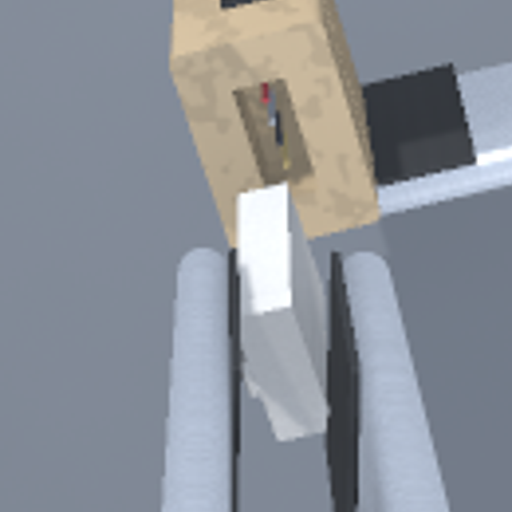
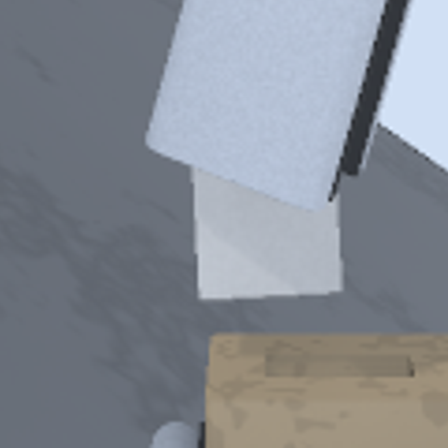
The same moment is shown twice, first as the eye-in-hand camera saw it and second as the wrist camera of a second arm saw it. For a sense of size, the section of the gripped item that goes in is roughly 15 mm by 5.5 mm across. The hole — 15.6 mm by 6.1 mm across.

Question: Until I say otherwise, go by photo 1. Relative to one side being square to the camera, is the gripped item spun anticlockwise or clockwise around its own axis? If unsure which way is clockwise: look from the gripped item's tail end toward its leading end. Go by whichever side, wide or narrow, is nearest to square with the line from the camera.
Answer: Anticlockwise
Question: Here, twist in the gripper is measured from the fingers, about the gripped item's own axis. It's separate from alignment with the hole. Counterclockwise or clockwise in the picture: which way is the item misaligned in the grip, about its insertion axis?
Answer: counterclockwise
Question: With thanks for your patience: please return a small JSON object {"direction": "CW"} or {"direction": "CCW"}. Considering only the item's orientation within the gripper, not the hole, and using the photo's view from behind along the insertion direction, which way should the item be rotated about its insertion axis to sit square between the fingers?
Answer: {"direction": "CW"}
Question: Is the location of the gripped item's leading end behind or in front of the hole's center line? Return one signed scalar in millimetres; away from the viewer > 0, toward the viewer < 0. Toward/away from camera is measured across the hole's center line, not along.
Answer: 7
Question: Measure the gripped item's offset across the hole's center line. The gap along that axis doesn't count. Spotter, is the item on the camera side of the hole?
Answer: No
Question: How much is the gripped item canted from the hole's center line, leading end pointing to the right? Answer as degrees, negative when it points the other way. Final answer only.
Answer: 1
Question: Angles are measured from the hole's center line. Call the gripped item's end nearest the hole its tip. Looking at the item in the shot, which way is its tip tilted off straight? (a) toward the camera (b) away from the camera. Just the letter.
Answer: a
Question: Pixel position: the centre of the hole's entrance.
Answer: [276, 141]
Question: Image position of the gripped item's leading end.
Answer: [281, 239]
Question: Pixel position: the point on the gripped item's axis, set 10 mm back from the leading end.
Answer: [283, 310]
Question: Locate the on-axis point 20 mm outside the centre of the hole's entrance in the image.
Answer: [283, 264]
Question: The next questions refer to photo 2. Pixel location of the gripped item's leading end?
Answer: [270, 290]
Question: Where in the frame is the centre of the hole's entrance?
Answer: [338, 365]
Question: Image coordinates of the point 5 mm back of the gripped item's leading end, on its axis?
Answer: [268, 243]
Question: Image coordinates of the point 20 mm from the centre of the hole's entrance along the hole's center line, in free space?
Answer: [338, 175]
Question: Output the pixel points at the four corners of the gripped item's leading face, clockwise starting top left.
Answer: [201, 286], [339, 278], [342, 294], [199, 302]
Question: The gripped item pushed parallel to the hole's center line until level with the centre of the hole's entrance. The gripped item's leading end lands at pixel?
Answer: [270, 359]
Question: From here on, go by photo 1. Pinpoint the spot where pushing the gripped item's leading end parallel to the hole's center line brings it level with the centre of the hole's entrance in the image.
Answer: [279, 195]
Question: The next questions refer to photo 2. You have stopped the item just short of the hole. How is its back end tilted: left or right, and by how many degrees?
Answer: Left, 3°
